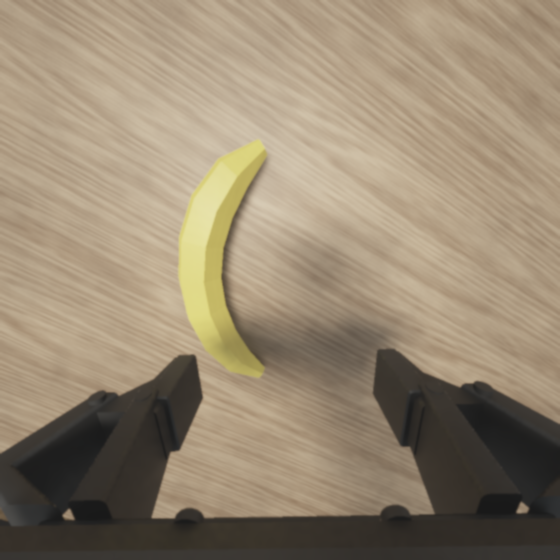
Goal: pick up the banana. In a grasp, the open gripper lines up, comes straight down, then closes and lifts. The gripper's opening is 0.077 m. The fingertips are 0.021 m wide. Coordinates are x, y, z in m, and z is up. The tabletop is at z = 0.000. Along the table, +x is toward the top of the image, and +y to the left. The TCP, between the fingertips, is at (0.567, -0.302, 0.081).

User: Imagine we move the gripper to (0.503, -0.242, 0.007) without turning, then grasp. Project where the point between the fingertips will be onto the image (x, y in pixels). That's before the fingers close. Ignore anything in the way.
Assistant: (214, 375)

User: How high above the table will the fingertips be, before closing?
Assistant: 0.007 m

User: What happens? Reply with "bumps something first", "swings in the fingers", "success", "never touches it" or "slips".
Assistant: bumps something first

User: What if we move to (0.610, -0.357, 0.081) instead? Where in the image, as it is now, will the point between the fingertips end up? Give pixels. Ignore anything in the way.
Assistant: (429, 281)

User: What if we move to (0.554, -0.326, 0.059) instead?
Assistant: (328, 366)

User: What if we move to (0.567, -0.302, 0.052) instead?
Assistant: (285, 338)

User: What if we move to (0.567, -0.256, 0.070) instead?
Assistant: (193, 358)

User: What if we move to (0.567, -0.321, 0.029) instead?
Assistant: (312, 320)

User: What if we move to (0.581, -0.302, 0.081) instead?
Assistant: (286, 348)

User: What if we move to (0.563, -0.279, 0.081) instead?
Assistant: (234, 382)
